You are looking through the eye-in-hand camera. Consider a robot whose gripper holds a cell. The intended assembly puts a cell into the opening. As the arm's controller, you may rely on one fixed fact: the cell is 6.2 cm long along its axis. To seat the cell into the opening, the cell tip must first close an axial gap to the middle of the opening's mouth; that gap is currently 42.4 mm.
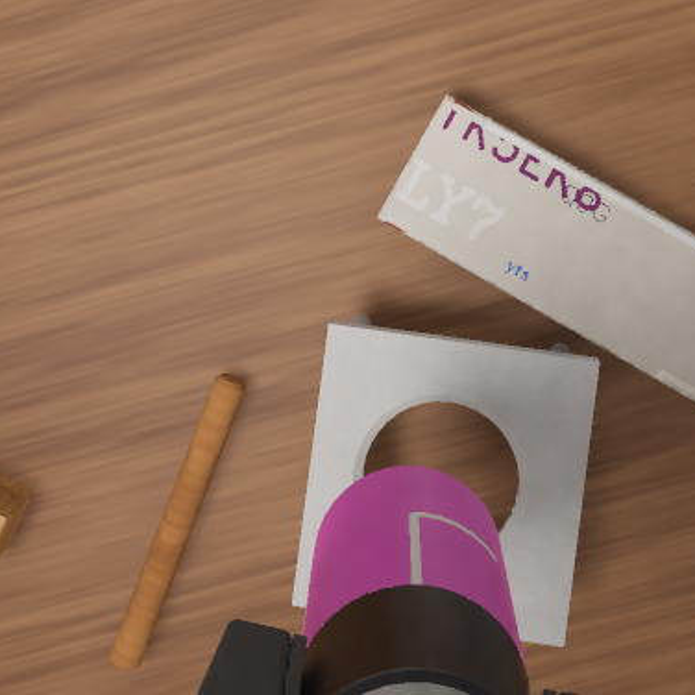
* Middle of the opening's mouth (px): (440, 483)
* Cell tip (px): (407, 557)
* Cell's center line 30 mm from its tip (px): (410, 656)
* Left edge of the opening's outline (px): (362, 476)
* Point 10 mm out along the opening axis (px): (439, 501)
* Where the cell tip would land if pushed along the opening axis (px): (416, 469)
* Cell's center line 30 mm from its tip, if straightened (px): (398, 647)
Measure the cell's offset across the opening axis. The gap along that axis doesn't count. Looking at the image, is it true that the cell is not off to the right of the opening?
Yes
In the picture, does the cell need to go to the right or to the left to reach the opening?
It needs to go to the right.
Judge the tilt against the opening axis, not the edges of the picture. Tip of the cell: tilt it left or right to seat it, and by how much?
Right by 4°
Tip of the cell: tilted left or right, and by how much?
Left by 4°
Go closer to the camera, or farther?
Farther.
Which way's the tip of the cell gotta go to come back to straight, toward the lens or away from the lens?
Away
